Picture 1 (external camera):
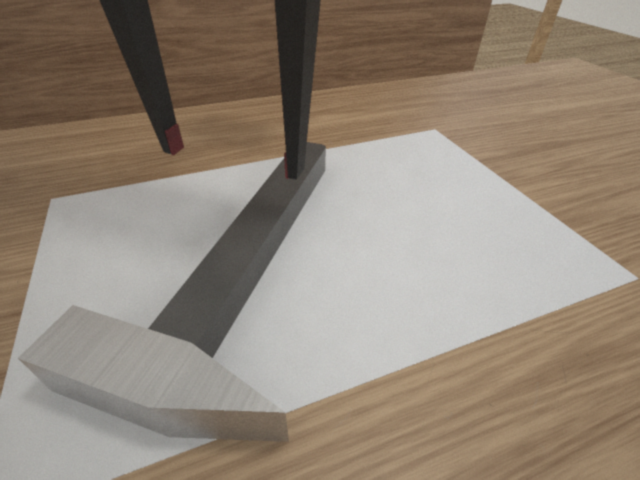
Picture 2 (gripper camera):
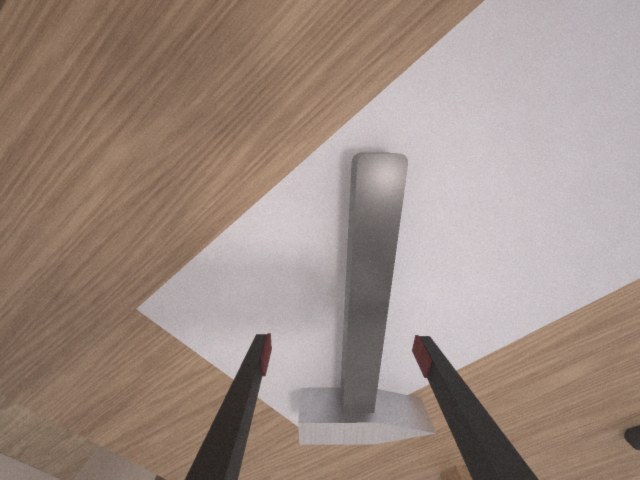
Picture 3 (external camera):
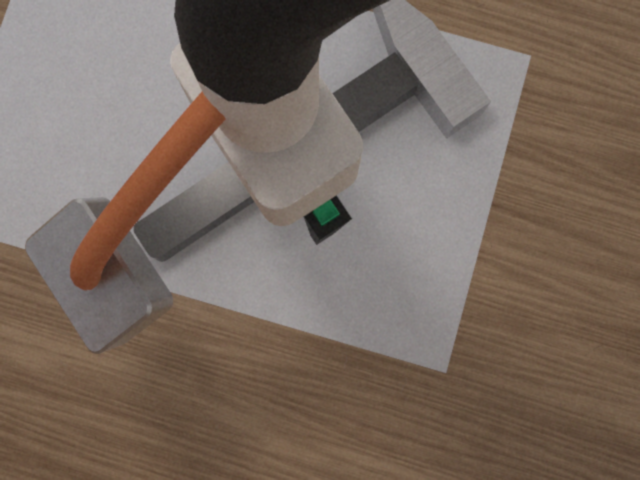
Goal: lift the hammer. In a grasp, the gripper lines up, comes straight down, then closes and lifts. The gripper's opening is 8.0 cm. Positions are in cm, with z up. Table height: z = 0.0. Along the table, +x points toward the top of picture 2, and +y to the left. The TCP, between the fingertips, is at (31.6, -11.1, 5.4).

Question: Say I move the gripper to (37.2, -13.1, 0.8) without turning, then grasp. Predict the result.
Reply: It swings in the fingers, since they grip too far from its center of mass.

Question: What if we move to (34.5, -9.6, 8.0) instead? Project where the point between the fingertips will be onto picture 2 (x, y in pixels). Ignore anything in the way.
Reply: (315, 339)

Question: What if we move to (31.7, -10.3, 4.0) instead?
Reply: (328, 323)

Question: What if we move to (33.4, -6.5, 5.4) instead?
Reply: (258, 316)

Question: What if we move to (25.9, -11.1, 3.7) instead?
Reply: (337, 384)
